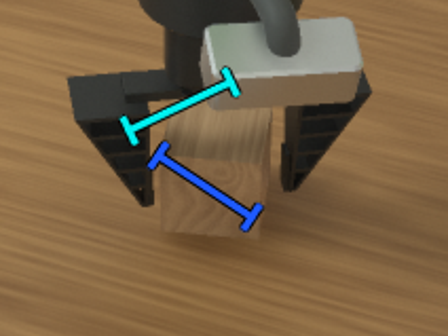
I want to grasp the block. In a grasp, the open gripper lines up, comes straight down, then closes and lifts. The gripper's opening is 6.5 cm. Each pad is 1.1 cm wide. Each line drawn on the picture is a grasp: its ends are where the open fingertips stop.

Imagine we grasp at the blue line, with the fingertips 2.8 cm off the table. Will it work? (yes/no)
no
